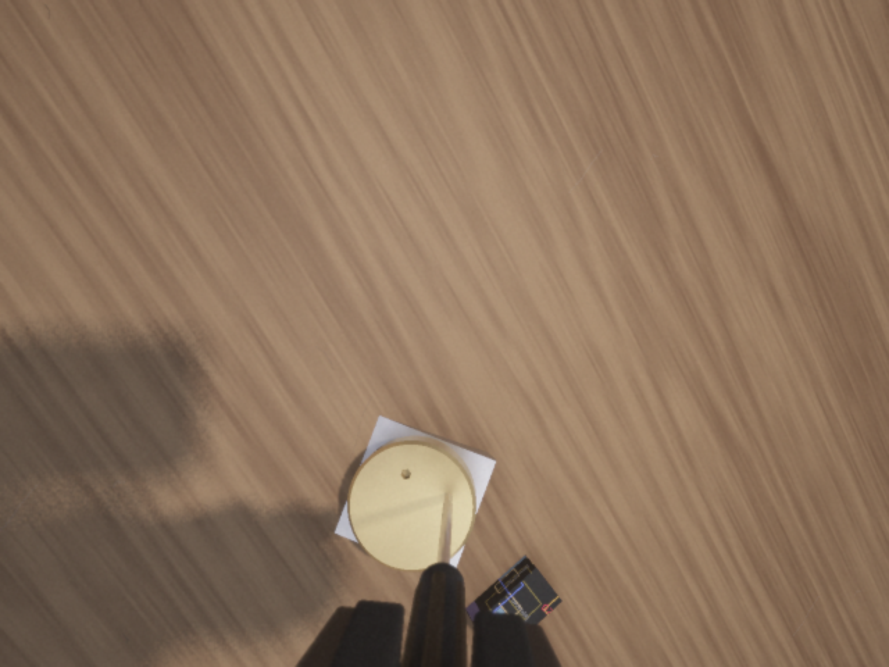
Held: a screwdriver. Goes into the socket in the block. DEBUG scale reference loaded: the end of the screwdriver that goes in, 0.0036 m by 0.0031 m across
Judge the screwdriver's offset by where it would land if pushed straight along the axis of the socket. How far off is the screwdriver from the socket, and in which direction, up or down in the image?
8.4 mm down
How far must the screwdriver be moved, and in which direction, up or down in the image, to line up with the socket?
8.4 mm up
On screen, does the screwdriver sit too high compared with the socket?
No
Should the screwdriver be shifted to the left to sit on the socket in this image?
Yes
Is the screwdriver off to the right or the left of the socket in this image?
The right
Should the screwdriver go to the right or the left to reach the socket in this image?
The left
